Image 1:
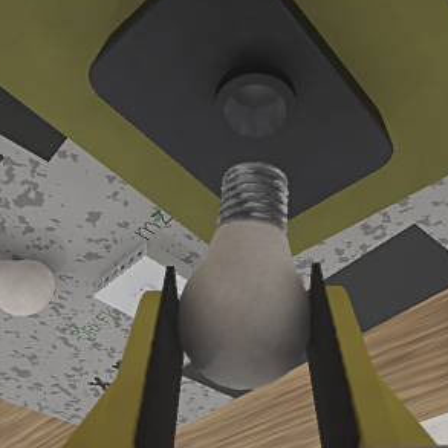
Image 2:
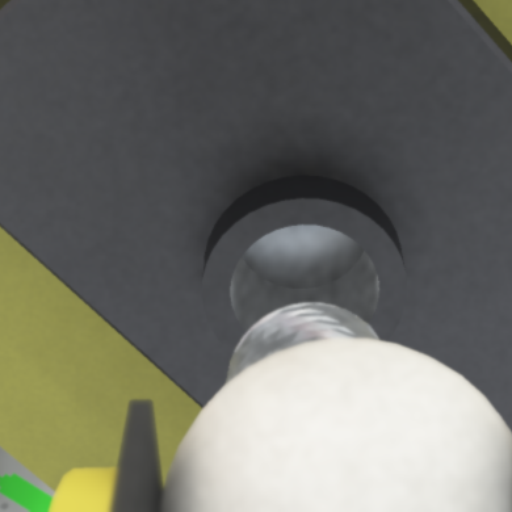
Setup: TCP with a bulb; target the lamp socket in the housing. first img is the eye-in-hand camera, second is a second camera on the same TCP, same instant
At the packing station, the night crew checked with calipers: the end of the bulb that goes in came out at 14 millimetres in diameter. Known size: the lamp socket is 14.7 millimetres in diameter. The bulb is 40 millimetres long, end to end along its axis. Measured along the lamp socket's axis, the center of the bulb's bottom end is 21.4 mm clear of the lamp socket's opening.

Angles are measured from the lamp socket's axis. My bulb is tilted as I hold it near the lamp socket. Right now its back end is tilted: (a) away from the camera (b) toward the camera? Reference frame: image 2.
b

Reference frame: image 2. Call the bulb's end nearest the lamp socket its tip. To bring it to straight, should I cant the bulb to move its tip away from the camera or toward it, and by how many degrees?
Tip toward the camera, 14°

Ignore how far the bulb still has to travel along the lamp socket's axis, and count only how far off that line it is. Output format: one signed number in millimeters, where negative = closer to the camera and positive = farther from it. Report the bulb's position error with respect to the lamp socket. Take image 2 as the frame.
-4

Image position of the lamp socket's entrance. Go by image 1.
[255, 112]

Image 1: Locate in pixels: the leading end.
[255, 180]

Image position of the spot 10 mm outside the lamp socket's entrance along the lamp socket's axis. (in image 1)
[255, 135]

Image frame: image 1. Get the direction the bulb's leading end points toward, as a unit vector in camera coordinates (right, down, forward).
[0.08, -0.80, 0.59]

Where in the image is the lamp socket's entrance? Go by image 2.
[304, 291]

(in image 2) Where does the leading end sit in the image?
[308, 379]

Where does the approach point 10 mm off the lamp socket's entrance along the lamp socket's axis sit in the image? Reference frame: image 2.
[307, 344]

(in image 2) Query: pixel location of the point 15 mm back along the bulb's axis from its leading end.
[326, 446]

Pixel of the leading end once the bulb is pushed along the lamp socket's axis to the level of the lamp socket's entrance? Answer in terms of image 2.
[302, 259]

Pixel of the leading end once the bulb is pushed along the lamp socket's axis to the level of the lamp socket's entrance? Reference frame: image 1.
[255, 124]

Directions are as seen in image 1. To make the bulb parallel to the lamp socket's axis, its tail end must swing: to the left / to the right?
right

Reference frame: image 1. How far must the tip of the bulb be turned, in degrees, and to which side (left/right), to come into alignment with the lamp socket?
4 degrees, left

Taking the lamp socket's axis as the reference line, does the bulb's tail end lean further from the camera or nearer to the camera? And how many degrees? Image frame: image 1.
further, 14 deg

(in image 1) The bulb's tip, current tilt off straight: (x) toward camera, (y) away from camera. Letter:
x
